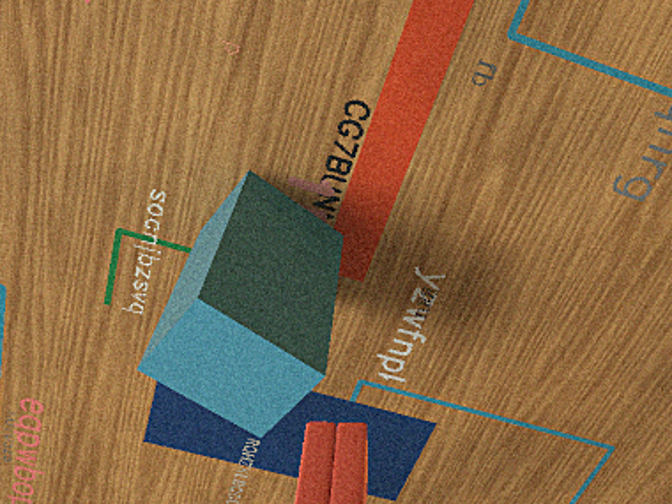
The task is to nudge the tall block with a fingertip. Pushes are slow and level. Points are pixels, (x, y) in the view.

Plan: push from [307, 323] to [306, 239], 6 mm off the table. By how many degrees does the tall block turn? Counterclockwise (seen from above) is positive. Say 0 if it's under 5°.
30
